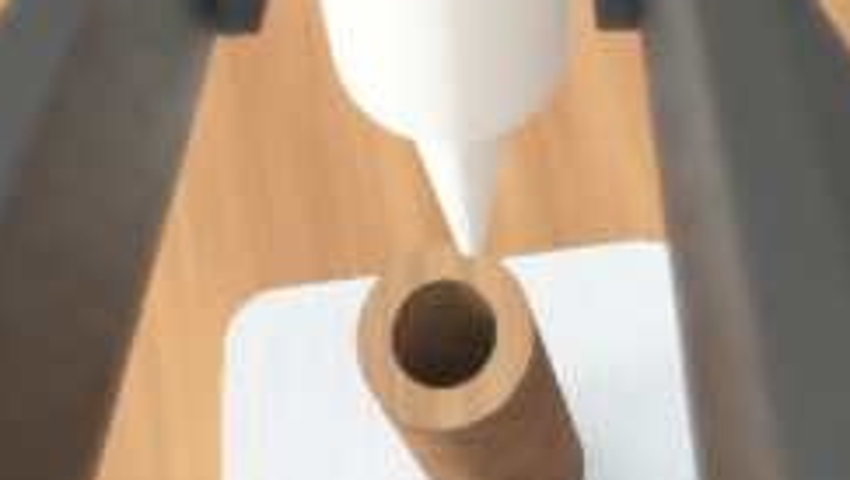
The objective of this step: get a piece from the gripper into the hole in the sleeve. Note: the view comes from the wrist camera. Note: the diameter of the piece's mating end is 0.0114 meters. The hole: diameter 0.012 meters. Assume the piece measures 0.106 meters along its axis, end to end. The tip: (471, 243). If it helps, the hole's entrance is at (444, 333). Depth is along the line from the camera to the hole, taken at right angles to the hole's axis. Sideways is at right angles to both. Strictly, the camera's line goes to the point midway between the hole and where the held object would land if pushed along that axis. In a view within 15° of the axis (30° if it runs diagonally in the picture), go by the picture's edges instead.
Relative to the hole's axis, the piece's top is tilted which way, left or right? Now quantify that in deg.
5 degrees right
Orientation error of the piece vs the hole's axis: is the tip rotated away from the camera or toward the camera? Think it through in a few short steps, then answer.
Tip at (471, 243)
50 mm back along its center line: (453, 31)
If it were straight, that would be at (376, 15)
The difference has a component of 46.5 px toward the camera
At about 11.66 px/mm, that's 46.5 / 11.66 = 4.0 mm
Its top leans asin(4.0 / 50) = 5° that way, so its tip points away from the camera
So: away
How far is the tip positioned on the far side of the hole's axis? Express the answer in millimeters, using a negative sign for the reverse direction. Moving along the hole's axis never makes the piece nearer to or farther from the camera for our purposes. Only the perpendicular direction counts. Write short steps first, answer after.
Tip at (471, 243), hole at (444, 333)
Gap along the axis ≈ 29.4 mm
Pushed straight in, it lands at (510, 337)
Its miss has a component of 35.2 px toward the camera
Scale that way ≈ 8.99 px/mm
Offset = 35.2 / 8.99 = 3.9 mm
So: -3.9
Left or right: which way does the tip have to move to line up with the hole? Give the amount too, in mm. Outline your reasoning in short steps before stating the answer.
Tip at (471, 243), hole at (444, 333)
Gap along the axis ≈ 29.4 mm
Pushed straight in, it lands at (510, 337)
Its miss has a component of 58.5 px right
Scale that way ≈ 9.13 px/mm
Offset = 58.5 / 9.13 = 6.4 mm
So: 6.4 mm left
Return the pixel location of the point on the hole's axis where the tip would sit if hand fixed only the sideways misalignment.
(397, 239)
